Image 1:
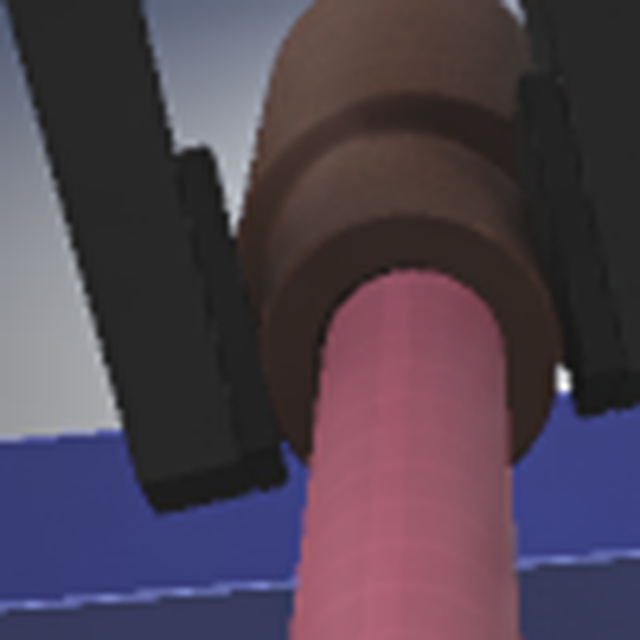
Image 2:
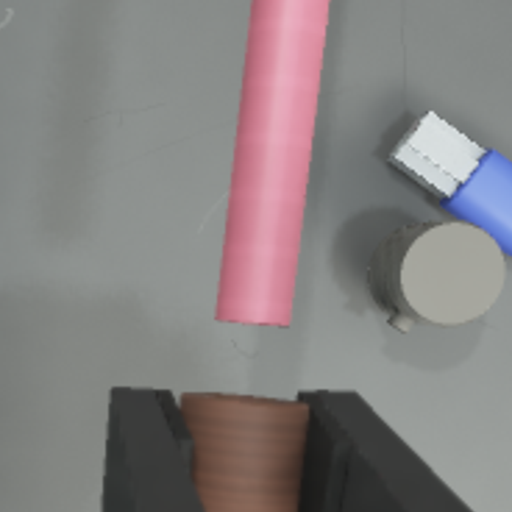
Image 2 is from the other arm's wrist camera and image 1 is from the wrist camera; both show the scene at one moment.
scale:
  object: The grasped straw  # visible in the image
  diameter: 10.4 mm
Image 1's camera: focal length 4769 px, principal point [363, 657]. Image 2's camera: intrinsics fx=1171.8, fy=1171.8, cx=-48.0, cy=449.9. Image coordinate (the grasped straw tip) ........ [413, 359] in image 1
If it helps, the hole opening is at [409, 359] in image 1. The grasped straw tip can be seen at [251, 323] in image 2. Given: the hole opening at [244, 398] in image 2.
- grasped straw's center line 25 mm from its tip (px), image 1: [410, 459]
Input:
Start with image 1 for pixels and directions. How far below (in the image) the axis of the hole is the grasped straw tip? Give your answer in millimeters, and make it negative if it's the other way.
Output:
-2.0
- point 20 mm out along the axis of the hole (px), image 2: [260, 258]
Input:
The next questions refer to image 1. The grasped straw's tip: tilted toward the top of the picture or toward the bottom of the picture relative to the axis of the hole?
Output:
up
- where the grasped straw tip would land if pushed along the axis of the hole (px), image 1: [413, 325]
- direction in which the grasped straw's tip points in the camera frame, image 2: [-0.09, 0.99, 0.10]
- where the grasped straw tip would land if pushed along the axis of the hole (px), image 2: [243, 398]
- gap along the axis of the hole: 10.8 mm
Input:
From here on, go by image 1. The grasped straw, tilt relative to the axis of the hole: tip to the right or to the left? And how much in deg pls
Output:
0°
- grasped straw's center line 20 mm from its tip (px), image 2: [268, 180]
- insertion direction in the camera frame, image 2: [-0.08, 0.99, 0.12]
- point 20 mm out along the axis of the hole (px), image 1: [410, 425]
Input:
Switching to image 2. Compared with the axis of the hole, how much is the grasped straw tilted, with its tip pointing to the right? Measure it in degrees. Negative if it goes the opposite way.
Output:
0
